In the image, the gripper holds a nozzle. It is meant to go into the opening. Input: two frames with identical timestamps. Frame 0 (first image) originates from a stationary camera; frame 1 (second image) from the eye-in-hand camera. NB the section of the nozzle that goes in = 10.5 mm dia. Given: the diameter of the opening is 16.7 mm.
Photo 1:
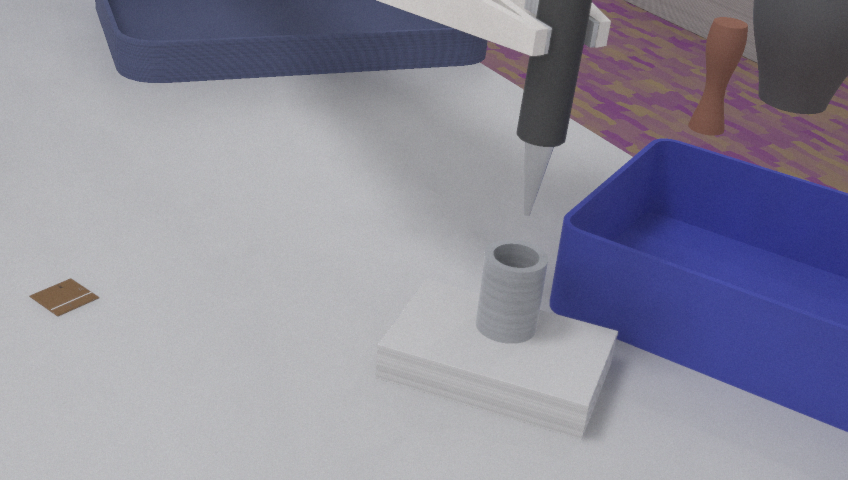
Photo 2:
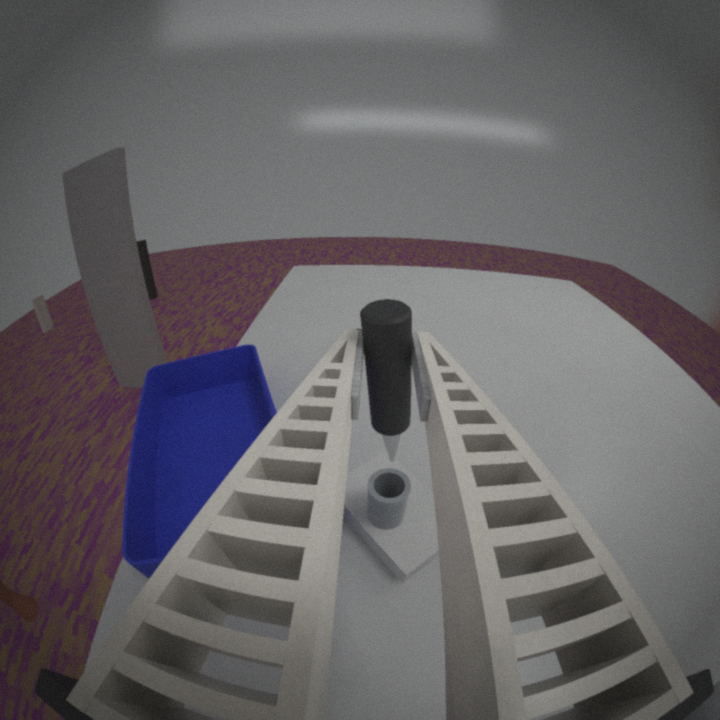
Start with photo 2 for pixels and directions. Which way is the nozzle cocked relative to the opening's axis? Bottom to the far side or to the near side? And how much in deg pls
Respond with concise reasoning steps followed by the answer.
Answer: If it were straight, the nozzle would be seen about 40° from end-on
It's seen about 35° from end-on
Its tail end leans 40 - 35 = 5° to the near side, so its bottom points to the far side
Final answer: far side, 5 deg
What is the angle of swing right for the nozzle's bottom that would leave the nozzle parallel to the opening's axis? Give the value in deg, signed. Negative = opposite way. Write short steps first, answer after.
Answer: Bottom at (392, 460)
50 mm back along its center line: (389, 382)
If it were straight, that would be at (400, 377)
The difference has a component of 10.8 px left
At about 2.62 px/mm, that's 10.8 / 2.62 = 4.1 mm
Its tail end leans asin(4.1 / 50) = 5° that way, so its bottom points right
Final answer: -5
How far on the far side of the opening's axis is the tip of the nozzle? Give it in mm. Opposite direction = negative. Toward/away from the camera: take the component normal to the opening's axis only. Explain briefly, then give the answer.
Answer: Photo 2: bottom at (392, 460), opening at (389, 485)
Photo 1: bottom at (526, 214), opening at (516, 255)
Let g be the gap along the axis, d the offset away from photo 2's camera, and s the offset to the right in photo 2
s ≈ -0.2 mm
In photo 2 it looks 12.2 mm out along the axis: 0.57 g + 0.82 d = 12.2
In photo 1 it looks 14.5 mm out along the axis: 0.86 g - 0.43 d - 0.27 s = 14.5
Solving: g = 18.0 mm, d = 2.4 mm
Final answer: 2.4
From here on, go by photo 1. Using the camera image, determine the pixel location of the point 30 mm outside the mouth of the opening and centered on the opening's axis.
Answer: (527, 181)
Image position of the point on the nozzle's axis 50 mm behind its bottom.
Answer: (551, 76)
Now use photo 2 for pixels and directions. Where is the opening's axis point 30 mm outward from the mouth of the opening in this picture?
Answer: (393, 447)
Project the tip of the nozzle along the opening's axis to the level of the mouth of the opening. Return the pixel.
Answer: (389, 481)
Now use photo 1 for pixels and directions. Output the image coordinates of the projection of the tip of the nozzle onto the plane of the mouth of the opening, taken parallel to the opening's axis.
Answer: (520, 258)
